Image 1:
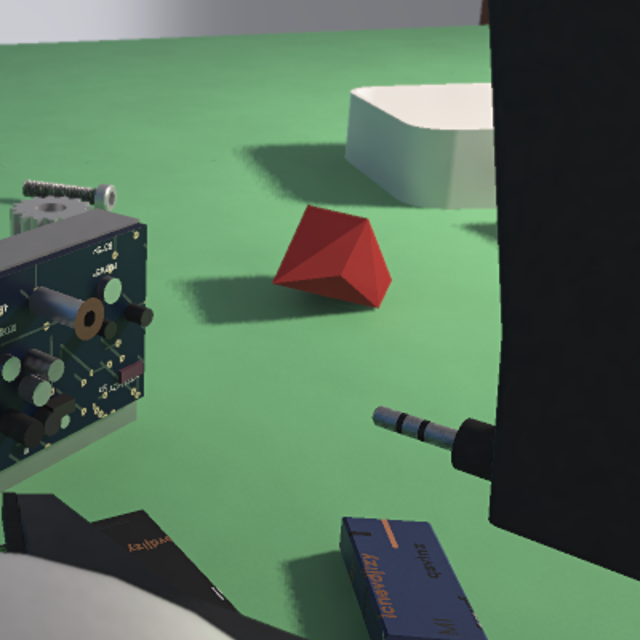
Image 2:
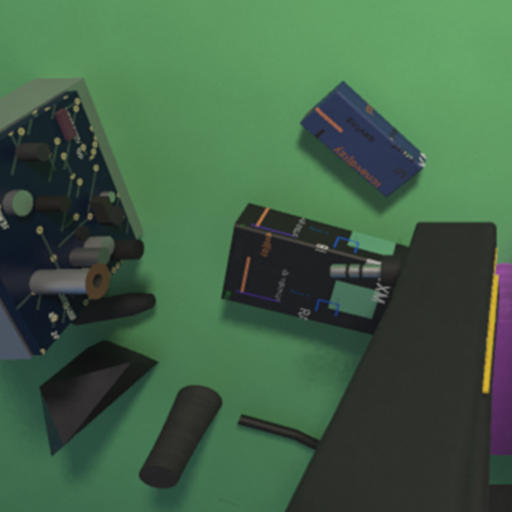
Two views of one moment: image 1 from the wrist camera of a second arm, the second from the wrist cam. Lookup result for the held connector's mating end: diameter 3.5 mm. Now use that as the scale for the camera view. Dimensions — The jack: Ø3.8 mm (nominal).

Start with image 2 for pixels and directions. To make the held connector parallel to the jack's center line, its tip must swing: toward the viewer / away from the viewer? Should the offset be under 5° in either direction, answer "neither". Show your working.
If it were straight, the held connector would be seen about 73° from end-on
It's seen about 72° from end-on
Its tail end leans 73 - 72 = 1° toward the viewer, so its tip points away from the viewer
Answer: neither

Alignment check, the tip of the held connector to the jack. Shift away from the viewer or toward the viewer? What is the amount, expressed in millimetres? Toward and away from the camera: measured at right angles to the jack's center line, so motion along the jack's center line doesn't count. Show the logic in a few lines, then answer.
Image 2: tip at (331,270), jack at (97,280)
Image 1: tip at (375,414), jack at (89,319)
Let g be the gap along the axis, d the offset away from image 2's camera, and s the offset downward in image 2
s ≈ -1.1 mm
In image 2 it looks 50.1 mm out along the axis: 0.83 g + 0.56 d = 50.1
In image 1 it looks -1.7 mm across the axis (down is positive): 0.99 d - 0.17 s = -1.7
Solving: g = 61.6 mm, d = -1.9 mm
Answer: away, 1.9 mm

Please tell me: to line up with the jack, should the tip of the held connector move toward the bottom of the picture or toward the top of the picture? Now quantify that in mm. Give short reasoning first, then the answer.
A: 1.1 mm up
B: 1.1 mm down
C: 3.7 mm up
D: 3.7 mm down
Tip at (331,270), jack at (97,280)
Gap along the axis ≈ 61.5 mm
Pushed straight in, it lands at (93,276)
Its miss has a component of 4.4 px toward the top of the picture
Scale that way ≈ 3.92 px/mm
Offset = 4.4 / 3.92 = 1.1 mm
Answer: B
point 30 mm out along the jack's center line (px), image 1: (208,363)
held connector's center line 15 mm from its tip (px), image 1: (470,445)
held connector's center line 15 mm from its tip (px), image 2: (388,270)
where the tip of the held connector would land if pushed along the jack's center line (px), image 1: (95,313)

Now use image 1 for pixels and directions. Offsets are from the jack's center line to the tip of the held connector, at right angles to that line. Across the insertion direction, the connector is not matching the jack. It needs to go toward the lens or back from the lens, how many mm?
Toward the lens, 1.4 mm.

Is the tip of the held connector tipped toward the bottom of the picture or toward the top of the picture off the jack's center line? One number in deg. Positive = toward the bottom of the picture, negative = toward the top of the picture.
2
